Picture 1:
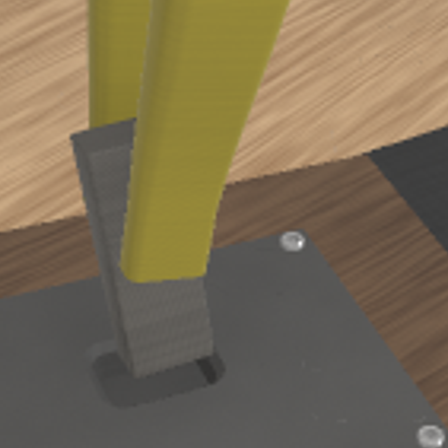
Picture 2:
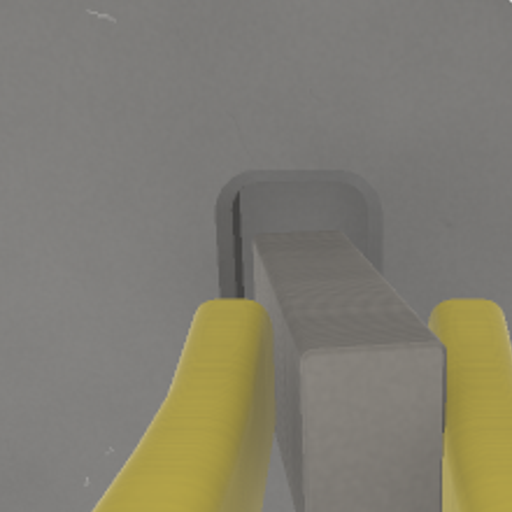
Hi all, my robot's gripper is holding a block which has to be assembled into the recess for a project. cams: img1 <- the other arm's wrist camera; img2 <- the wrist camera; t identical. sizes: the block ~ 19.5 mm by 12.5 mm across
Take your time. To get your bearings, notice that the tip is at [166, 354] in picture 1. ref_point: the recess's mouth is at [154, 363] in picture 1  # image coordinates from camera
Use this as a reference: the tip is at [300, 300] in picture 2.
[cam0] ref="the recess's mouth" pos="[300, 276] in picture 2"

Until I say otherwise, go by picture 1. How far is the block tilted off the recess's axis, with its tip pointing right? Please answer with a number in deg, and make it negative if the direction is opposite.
7
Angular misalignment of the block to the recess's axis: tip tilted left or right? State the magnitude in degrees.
7 deg right
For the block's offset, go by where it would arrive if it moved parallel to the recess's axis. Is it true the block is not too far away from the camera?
No
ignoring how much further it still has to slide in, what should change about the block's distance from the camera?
make it closer
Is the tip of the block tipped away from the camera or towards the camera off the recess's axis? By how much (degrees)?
10 deg towards
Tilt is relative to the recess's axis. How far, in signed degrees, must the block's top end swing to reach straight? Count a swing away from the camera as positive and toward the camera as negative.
-10°
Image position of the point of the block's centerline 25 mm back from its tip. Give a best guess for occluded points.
[147, 258]
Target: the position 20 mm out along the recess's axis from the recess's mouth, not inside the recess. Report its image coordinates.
[150, 296]
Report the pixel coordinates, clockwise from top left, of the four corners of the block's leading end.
[120, 354], [195, 330], [213, 354], [135, 379]
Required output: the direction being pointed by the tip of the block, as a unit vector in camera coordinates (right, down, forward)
[0.06, 0.77, 0.63]
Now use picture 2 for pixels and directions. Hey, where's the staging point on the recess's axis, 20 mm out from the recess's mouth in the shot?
[288, 324]
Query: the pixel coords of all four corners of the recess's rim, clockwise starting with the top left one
[228, 184], [367, 184], [368, 362], [237, 362]
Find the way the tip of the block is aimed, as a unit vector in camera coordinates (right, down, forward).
[-0.19, -0.26, 0.94]
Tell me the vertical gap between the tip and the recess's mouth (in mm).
1.8
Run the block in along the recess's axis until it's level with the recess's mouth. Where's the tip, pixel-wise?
[301, 296]
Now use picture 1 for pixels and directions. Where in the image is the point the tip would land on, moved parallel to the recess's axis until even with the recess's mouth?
[166, 360]
